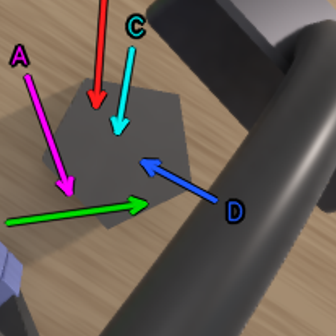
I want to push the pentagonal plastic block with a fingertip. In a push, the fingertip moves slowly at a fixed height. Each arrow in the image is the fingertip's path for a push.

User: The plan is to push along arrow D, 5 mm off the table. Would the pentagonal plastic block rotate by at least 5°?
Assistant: No.
